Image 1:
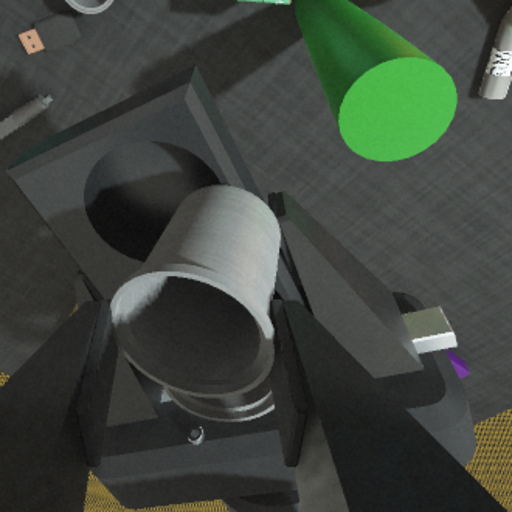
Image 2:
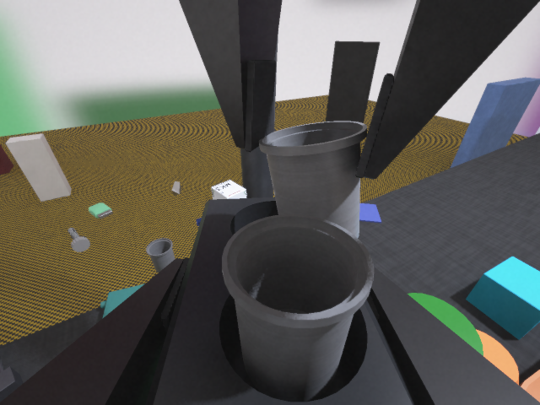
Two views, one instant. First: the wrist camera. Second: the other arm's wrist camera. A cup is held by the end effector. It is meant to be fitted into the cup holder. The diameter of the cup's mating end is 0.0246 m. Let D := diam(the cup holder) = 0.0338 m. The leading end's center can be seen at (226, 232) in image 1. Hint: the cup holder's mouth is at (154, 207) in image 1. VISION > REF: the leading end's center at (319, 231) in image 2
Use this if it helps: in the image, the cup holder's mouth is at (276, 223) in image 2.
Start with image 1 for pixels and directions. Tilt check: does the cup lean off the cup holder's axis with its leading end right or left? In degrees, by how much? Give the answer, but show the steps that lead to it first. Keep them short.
Leading end at (226, 232)
30 mm back along its center line: (191, 329)
If it were straight, that would be at (221, 333)
The difference has a component of 30.4 px left
At about 5.82 px/mm, that's 30.4 / 5.82 = 5.2 mm
Its tail end leans asin(5.2 / 30) = 10° that way, so its leading end points right
Final answer: 10° right
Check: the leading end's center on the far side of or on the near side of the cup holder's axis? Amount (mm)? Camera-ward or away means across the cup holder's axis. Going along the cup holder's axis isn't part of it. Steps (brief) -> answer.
Image 1: leading end at (226, 232), cup holder at (154, 207)
Image 2: leading end at (319, 231), cup holder at (276, 223)
Let g be the gap along the axis, d the offset away from image 1's camera, and s the offset to the right in image 1
s ≈ 17.3 mm
In image 1 it looks 0.9 mm out along the axis: 0.55 g + 0.82 d - 0.12 s = 0.9
In image 2 it looks -2.5 mm out along the axis: 0.82 g - 0.49 d - 0.28 s = -2.5
Solving: g = 3.6 mm, d = 1.2 mm
Final answer: 1.2 mm to the far side
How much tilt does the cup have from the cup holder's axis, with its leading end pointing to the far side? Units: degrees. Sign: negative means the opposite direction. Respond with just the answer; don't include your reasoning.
-1
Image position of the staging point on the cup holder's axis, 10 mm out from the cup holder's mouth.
(147, 231)
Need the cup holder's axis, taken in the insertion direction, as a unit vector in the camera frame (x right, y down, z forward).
[0.10, -0.49, 0.87]
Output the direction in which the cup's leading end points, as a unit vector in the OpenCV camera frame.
[0.27, -0.47, 0.84]
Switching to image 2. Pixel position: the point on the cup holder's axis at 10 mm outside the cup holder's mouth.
(276, 199)
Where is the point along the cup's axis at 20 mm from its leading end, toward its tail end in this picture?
(314, 174)
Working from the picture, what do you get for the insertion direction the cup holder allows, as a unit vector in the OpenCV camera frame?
[0.00, 0.87, 0.50]
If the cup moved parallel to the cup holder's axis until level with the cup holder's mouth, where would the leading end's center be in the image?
(318, 239)
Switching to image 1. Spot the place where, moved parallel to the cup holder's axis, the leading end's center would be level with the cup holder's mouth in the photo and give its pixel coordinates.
(226, 223)
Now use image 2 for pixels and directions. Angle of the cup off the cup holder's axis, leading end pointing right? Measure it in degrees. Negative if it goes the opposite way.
10
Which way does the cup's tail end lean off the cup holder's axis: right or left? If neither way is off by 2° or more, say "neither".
left
